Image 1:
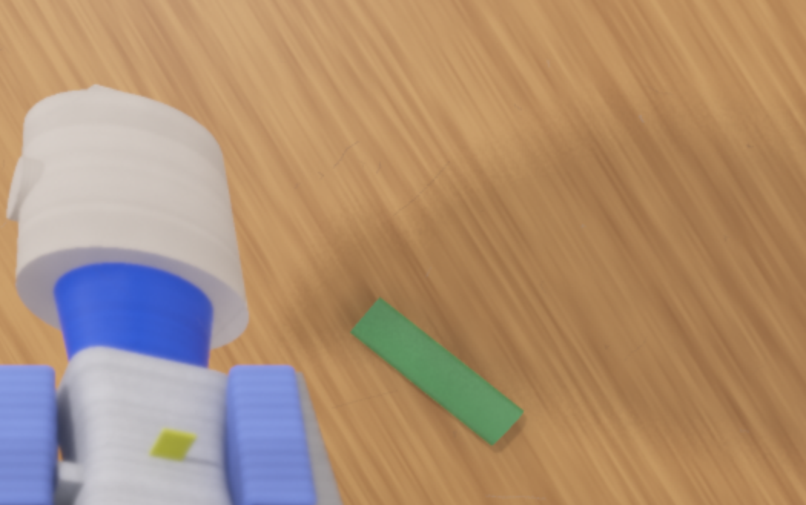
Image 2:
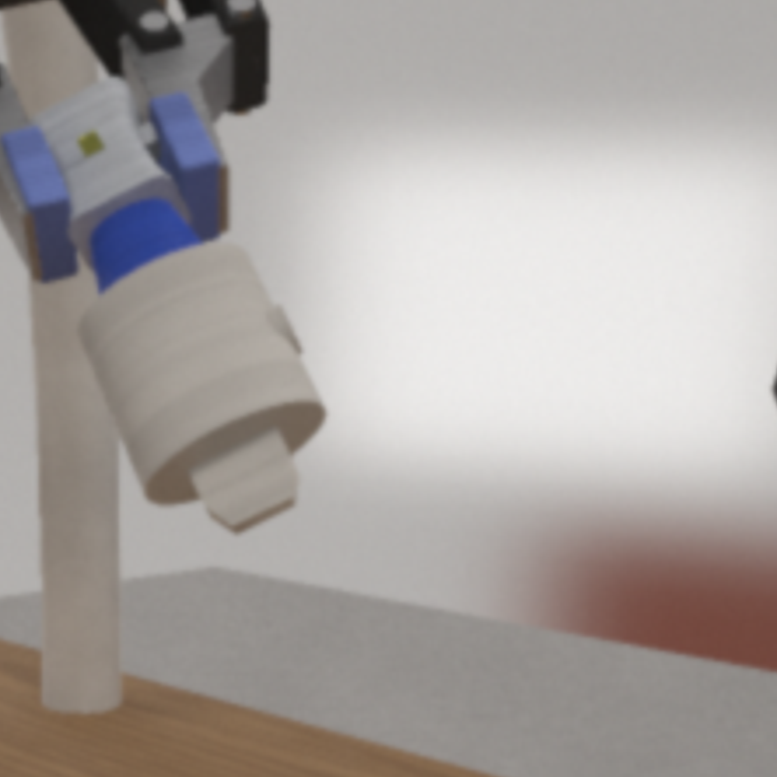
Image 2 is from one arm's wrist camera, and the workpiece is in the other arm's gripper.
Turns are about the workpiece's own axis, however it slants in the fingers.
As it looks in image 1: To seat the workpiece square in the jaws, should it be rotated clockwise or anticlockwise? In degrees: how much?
18 degrees anticlockwise

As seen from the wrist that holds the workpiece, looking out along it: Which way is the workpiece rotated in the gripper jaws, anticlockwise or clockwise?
Clockwise

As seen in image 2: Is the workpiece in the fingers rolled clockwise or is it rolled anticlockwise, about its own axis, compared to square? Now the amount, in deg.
18 degrees anticlockwise

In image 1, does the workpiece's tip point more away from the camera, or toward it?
Away
